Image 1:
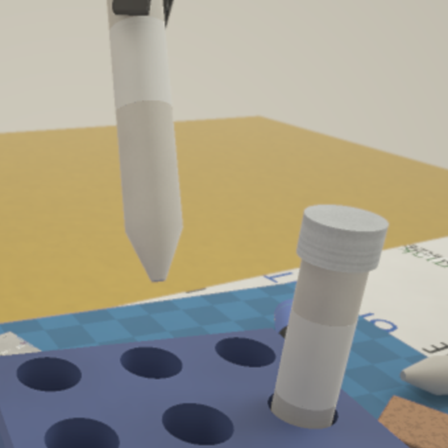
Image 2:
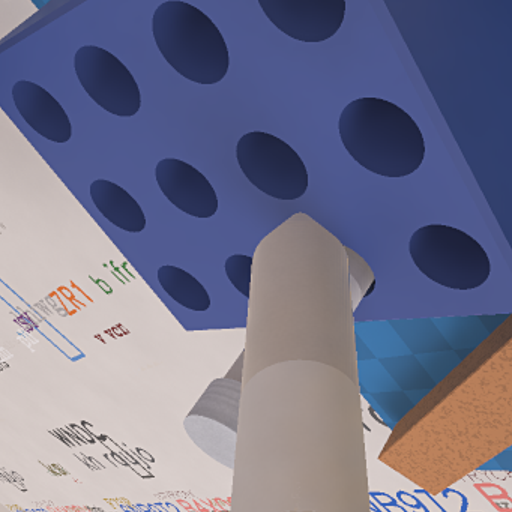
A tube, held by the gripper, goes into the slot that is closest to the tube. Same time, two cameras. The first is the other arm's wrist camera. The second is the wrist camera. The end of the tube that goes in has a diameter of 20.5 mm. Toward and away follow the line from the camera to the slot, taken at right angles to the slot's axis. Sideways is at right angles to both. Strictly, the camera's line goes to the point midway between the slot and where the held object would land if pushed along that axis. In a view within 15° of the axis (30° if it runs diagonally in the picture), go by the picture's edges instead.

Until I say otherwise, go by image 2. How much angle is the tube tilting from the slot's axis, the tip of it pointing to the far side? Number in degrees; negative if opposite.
27.8
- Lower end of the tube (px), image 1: (158,280)
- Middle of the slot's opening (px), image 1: (151,362)
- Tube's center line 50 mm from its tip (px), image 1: (146,143)
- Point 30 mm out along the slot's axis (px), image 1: (159,290)
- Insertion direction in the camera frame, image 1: [-0.06, 0.91, 0.42]
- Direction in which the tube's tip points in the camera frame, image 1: [0.07, 0.99, -0.12]
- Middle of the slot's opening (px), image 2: (380,138)
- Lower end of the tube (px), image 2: (300,222)
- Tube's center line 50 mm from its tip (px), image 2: (300,361)
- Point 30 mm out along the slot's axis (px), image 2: (325,214)
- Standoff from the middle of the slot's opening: 35.2 mm
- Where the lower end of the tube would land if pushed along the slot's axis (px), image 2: (367,133)
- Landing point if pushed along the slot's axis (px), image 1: (148,367)
